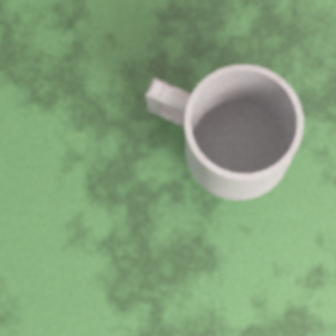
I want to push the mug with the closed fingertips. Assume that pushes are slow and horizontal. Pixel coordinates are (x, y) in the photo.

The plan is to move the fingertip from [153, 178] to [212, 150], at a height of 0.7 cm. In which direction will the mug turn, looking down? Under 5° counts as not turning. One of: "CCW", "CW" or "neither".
neither

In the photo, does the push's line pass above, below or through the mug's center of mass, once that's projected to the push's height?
Through it

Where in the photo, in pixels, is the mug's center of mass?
[231, 133]
